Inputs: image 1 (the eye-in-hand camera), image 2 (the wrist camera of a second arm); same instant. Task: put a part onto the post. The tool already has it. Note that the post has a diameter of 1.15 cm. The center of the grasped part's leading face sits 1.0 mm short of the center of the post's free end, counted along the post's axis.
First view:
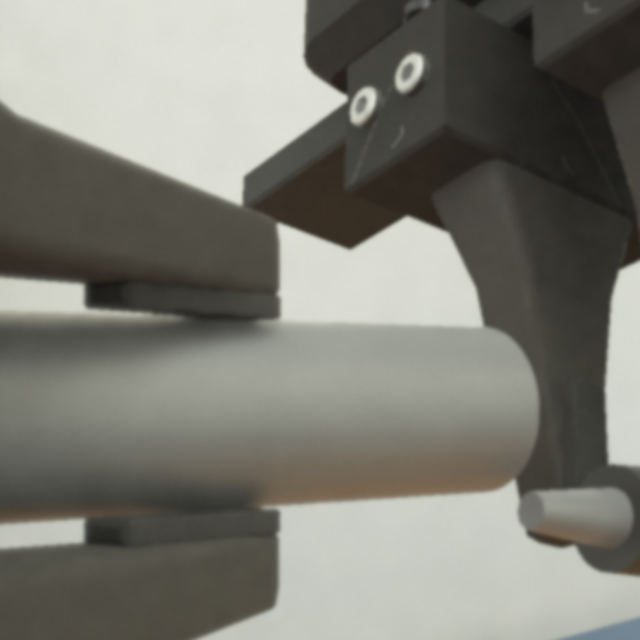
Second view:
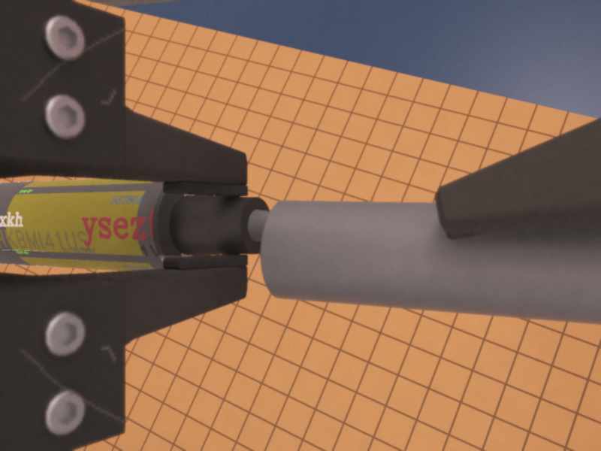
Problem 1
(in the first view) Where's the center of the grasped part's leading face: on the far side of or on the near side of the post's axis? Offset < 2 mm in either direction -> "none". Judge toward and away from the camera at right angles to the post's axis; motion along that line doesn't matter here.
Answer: Far side
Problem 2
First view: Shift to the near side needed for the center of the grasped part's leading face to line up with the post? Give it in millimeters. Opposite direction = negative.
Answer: 7
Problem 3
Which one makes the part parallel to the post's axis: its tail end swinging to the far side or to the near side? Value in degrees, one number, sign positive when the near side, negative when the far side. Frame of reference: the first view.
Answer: -1
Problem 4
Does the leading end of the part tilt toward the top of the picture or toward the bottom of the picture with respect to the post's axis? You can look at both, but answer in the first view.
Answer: Up
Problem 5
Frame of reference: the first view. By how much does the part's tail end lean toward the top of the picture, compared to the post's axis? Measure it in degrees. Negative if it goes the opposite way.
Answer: -7
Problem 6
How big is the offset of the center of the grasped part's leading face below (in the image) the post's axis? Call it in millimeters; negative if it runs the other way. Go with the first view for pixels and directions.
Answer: -9
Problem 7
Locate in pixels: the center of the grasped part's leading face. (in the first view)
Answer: (483, 409)
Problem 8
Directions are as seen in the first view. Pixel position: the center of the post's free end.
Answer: (530, 510)
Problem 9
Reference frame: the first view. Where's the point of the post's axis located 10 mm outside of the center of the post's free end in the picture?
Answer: (445, 502)
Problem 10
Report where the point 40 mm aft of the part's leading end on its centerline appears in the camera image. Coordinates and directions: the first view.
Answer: (87, 415)
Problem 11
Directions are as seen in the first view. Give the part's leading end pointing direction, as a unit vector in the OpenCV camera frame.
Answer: [0.76, -0.02, 0.65]
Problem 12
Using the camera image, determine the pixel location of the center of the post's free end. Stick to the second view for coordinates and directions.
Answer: (307, 226)
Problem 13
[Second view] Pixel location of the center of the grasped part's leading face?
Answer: (281, 249)
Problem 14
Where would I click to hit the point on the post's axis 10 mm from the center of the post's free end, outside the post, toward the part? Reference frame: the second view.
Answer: (360, 226)
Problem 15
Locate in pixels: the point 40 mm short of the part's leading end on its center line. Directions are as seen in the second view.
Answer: (557, 262)
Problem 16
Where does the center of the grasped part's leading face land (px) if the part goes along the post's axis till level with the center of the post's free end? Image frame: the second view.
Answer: (275, 249)
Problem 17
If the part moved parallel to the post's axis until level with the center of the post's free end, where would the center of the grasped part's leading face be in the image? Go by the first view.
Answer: (491, 411)
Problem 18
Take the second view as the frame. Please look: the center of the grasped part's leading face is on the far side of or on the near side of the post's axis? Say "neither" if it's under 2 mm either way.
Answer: Near side
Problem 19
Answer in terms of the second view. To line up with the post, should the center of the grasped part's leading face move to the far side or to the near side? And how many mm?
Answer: Far side, 10 mm
